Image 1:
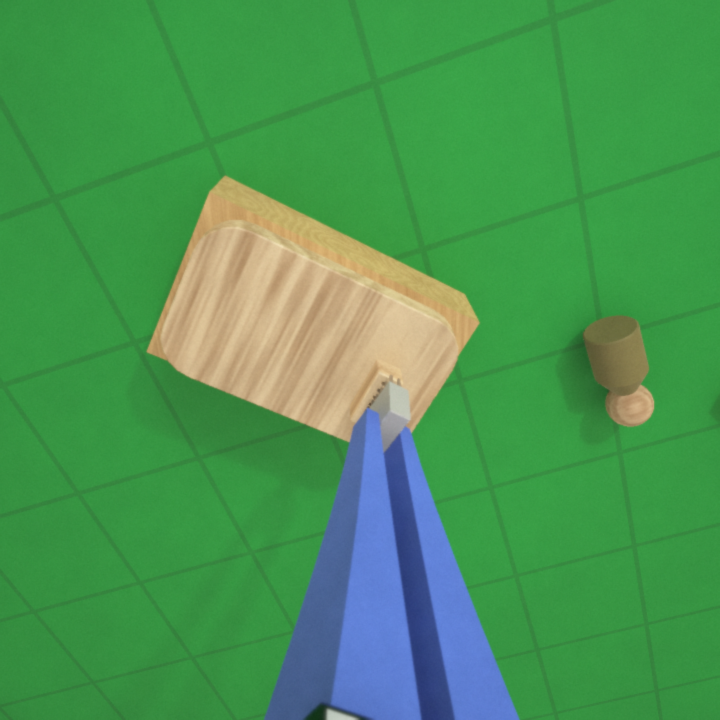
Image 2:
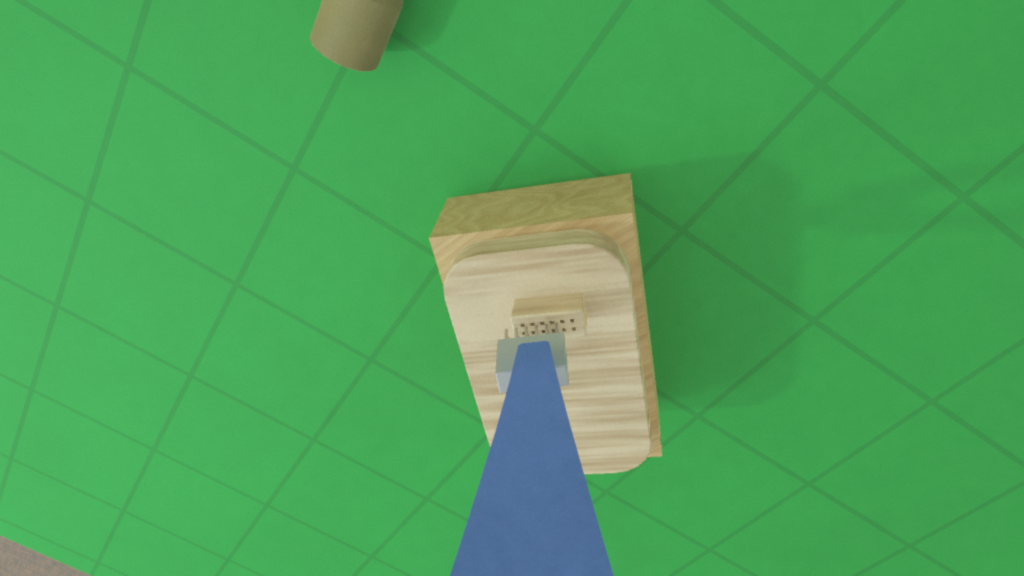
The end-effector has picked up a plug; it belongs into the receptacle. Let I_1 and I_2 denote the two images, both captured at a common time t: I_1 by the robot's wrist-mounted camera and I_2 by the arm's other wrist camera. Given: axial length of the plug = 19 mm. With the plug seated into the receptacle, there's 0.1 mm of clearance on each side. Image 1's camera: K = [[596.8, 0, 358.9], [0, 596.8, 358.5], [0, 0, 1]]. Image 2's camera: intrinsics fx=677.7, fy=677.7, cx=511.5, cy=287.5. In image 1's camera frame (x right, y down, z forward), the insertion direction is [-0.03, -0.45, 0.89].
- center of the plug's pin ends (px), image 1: [383, 393]
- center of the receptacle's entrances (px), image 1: [376, 402]
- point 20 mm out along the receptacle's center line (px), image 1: [380, 442]
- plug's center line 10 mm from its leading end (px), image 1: [383, 414]
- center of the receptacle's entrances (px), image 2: [548, 327]
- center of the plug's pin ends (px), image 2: [532, 330]
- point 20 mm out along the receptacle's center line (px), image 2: [540, 379]
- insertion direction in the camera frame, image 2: [0.13, -0.55, 0.83]
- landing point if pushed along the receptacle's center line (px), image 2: [532, 328]
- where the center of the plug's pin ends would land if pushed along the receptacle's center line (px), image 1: [383, 391]

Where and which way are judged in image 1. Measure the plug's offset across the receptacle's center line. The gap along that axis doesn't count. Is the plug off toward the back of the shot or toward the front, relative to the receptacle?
Toward the front

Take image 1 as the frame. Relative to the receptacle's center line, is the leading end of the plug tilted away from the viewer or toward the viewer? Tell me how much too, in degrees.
5° toward

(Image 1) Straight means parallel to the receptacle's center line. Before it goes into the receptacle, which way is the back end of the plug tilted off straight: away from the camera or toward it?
The back end is tilted 5° away from the camera.

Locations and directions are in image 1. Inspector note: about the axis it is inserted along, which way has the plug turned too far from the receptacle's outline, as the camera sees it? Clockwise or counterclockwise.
clockwise

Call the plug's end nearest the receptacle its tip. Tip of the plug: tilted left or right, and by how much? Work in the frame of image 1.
Right by 3°

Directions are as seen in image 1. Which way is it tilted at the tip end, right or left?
right

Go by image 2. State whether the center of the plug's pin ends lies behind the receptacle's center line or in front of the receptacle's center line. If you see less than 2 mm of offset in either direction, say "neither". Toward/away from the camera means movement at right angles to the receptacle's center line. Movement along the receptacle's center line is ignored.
neither

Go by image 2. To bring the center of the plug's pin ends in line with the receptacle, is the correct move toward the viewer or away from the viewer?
toward
